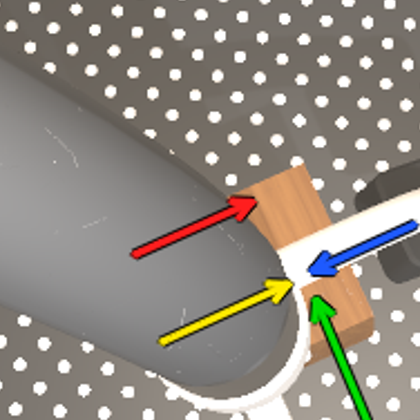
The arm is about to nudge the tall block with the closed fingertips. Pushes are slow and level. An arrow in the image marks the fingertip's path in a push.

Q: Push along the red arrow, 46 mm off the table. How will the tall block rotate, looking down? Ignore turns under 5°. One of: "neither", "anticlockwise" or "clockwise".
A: clockwise
